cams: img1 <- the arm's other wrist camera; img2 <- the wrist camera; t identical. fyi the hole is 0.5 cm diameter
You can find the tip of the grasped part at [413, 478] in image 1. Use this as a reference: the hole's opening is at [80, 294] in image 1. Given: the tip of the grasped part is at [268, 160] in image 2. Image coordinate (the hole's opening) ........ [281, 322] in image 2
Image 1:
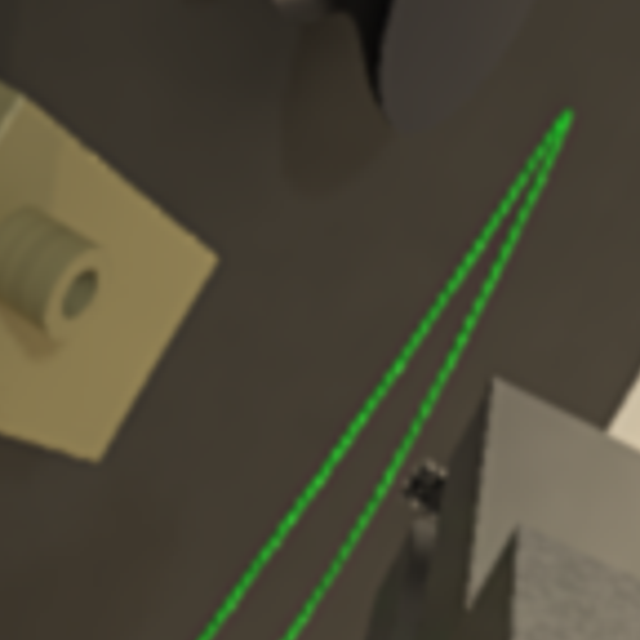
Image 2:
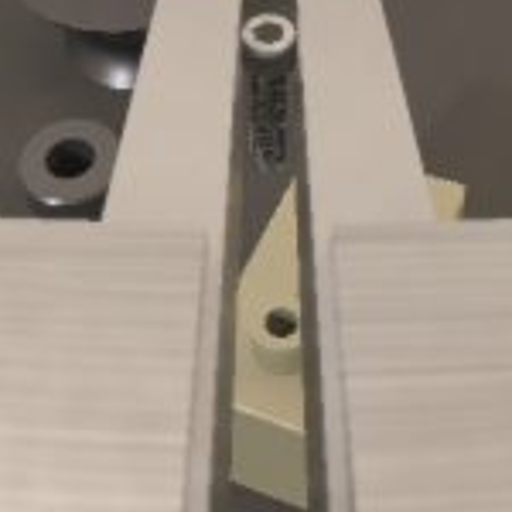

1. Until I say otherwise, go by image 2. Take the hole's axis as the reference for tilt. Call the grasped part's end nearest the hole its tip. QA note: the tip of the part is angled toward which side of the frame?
Left

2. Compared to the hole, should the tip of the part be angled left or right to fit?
Right.

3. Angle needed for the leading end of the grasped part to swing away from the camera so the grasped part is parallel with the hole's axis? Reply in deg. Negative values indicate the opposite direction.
0
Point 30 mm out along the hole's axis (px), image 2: [270, 203]
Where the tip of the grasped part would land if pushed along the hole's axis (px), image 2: [281, 302]
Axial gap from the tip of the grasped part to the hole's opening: 34.2 mm
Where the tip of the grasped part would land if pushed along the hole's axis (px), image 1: [102, 289]
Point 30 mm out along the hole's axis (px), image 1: [354, 463]
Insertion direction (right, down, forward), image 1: [-0.86, -0.49, 0.15]
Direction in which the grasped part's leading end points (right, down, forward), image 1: [-0.83, -0.54, 0.13]

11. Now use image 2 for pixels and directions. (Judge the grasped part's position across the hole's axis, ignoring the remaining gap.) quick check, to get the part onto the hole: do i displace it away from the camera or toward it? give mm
toward the camera, 3.3 mm
